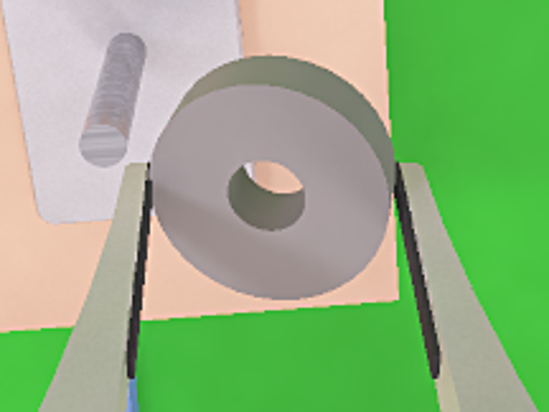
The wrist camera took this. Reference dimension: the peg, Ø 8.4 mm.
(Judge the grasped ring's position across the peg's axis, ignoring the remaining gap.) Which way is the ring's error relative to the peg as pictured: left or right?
Right

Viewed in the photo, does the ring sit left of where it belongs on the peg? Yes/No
No

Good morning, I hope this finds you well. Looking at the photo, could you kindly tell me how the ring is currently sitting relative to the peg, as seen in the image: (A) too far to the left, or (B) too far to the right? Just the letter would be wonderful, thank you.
B

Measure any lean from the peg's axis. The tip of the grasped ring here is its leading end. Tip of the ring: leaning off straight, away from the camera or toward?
Toward

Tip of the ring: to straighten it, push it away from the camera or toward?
Away

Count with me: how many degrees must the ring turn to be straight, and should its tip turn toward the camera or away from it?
2 degrees, away from the camera.

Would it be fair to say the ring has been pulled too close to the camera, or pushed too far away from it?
pulled

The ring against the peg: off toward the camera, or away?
toward the camera

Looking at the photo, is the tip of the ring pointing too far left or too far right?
It's pointing too far right.

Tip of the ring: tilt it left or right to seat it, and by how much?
Left by 13°

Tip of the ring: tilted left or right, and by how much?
Right by 13°
